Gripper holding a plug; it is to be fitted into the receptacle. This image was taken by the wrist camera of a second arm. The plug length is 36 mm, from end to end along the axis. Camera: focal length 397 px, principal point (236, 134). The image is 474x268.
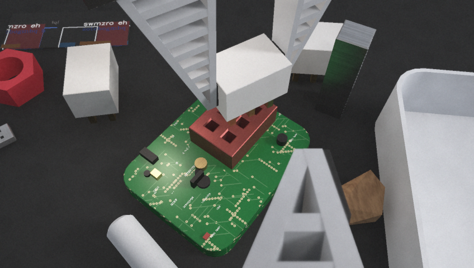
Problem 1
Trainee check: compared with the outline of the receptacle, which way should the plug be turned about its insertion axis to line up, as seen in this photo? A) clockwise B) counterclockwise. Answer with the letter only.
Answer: B

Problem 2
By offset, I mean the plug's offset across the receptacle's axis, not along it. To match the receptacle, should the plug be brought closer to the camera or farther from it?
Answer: Closer

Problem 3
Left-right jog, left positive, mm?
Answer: 5.7 mm

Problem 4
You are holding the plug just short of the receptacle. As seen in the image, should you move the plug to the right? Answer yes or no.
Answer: No

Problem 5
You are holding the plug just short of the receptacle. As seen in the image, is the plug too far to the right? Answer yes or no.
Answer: Yes
